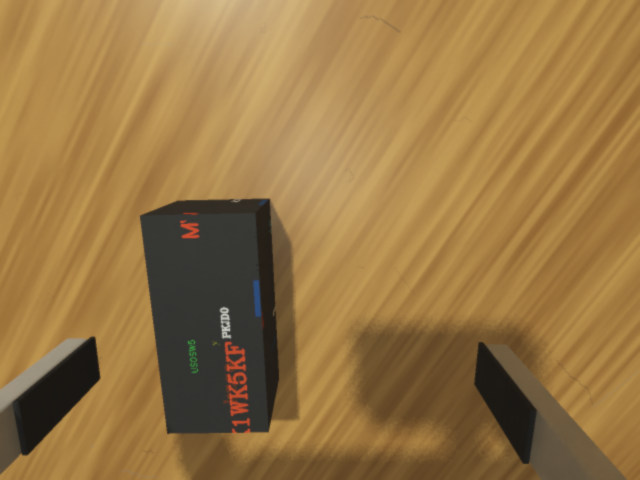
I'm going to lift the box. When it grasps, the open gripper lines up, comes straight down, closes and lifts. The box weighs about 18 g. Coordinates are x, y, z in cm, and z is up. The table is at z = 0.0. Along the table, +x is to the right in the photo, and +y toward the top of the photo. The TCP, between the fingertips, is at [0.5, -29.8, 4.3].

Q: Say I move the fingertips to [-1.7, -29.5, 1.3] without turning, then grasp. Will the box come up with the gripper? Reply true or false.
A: true

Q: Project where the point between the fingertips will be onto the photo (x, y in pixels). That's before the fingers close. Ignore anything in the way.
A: [230, 308]

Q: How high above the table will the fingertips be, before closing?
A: 1.3 cm

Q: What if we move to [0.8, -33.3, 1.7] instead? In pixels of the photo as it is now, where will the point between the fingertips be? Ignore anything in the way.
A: [302, 414]

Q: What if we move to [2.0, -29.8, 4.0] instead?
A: [337, 355]

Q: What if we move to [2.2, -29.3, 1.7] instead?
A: [342, 307]
